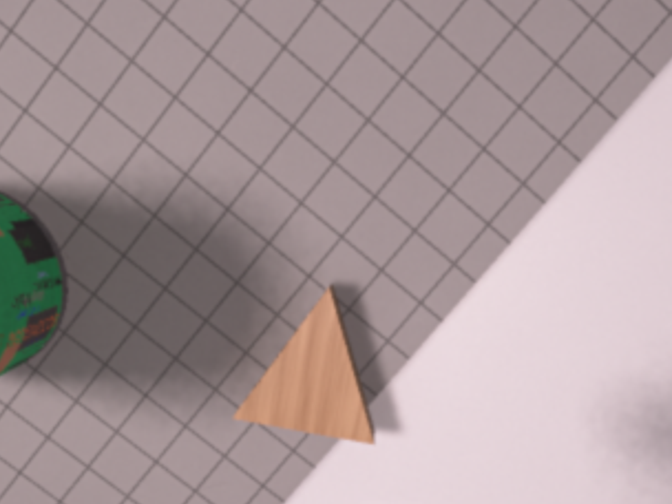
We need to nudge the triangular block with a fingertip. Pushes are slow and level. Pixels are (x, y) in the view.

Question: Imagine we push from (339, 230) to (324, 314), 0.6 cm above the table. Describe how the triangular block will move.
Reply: It slides along with almost no turn.
